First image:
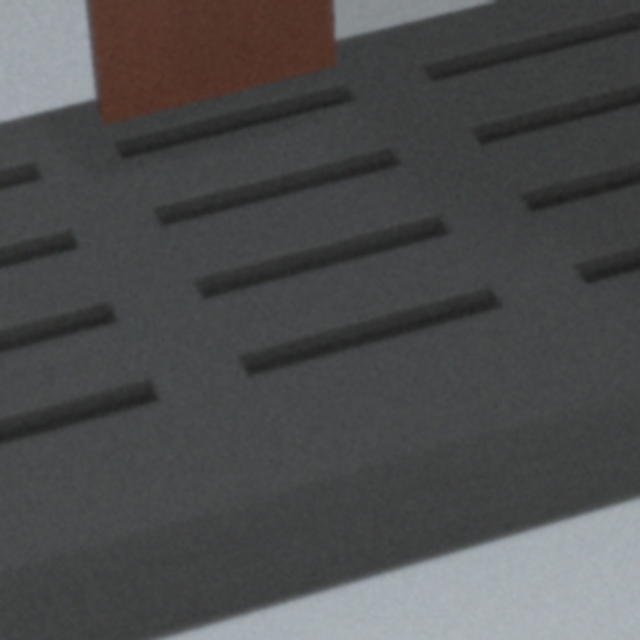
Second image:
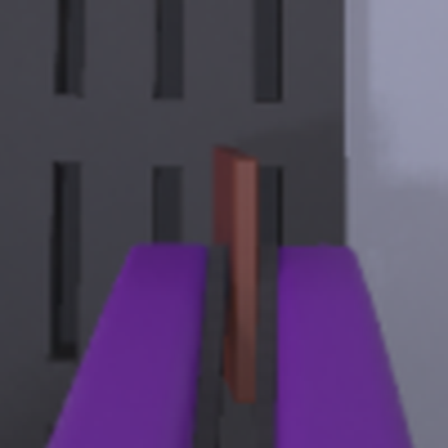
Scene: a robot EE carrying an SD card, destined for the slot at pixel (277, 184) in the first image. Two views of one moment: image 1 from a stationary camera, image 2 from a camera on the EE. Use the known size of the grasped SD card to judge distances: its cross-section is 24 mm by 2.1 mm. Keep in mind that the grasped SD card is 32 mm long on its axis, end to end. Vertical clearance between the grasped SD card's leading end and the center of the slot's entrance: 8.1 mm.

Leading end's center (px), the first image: [218, 91]
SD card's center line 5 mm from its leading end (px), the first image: [214, 47]
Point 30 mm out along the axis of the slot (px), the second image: [159, 304]
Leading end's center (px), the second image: [221, 247]
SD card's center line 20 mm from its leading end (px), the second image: [235, 267]
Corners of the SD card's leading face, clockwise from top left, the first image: [97, 116], [328, 57], [336, 67], [104, 126]
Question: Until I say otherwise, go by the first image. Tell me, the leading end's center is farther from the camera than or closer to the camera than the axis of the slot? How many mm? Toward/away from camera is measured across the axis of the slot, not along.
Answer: 5 mm farther
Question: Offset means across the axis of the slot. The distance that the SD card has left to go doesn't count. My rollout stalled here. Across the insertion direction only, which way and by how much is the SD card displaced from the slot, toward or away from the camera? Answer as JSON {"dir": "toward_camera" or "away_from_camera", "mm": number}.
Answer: {"dir": "away_from_camera", "mm": 5}
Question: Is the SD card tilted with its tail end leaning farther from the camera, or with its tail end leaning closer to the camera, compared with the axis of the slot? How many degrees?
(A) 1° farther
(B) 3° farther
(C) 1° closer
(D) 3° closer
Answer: B
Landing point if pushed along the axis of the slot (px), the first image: [220, 158]
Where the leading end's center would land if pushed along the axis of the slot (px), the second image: [220, 239]
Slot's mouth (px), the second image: [167, 267]
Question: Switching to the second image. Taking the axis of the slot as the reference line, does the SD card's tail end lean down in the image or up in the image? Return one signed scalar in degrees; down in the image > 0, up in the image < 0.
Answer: 0
